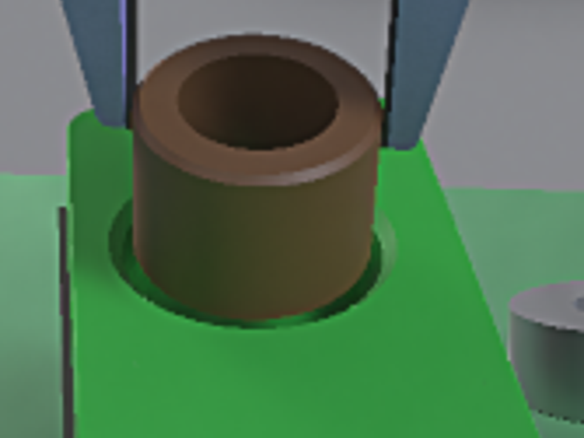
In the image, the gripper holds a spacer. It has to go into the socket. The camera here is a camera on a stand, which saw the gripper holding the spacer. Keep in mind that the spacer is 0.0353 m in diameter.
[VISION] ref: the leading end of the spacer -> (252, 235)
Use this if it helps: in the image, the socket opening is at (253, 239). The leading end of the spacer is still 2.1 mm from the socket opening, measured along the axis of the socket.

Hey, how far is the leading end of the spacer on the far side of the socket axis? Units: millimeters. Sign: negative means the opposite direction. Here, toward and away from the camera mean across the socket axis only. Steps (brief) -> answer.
Leading end at (252, 235), socket at (253, 239)
Gap along the axis ≈ 2.1 mm
Pushed straight in, it lands at (252, 247)
Its miss has a component of 8.6 px nearer to the camera
Scale that way ≈ 3.88 px/mm
Offset = 8.6 / 3.88 = 2.2 mm
=> -2.2
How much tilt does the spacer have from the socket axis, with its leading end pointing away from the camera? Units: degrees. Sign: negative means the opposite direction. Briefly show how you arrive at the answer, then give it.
If it were straight, the spacer would be seen about 56° from end-on
It's seen about 49° from end-on
Its rear end leans 56 - 49 = 7° nearer to the camera, so its leading end points further from the camera
=> 7
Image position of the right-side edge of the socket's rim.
(383, 243)
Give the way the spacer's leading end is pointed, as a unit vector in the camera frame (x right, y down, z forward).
[-0.05, 0.86, 0.51]
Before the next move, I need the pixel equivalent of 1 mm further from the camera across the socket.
3.9
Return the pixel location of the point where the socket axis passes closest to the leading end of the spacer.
(253, 227)
